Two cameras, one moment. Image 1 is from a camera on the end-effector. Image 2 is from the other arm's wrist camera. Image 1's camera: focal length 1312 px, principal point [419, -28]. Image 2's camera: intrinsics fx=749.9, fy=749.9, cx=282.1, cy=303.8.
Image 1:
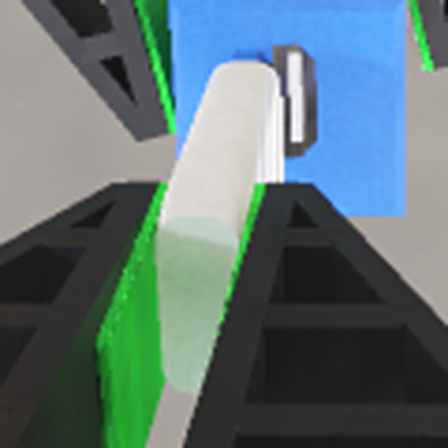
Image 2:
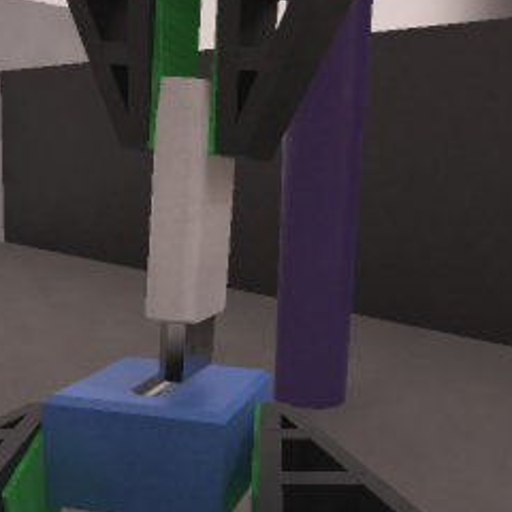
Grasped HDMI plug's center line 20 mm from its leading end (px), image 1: [234, 185]
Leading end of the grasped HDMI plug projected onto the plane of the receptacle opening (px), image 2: [183, 386]
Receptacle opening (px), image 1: [295, 101]
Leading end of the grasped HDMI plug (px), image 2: [184, 372]
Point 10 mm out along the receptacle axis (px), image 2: [160, 320]
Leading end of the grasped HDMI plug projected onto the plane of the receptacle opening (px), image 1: [259, 97]
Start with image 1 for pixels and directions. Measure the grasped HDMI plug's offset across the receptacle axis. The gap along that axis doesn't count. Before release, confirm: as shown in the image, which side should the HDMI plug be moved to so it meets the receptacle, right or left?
Right
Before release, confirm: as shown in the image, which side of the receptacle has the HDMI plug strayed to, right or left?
Left
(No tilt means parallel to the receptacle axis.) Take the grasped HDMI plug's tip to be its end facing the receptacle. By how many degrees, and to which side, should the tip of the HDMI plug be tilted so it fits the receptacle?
2° to the left
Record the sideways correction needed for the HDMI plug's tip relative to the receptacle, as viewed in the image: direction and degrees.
Left, 2°
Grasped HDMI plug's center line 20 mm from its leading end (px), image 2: [191, 241]
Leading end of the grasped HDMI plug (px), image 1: [257, 105]
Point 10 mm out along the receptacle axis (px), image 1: [290, 136]
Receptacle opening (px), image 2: [158, 383]
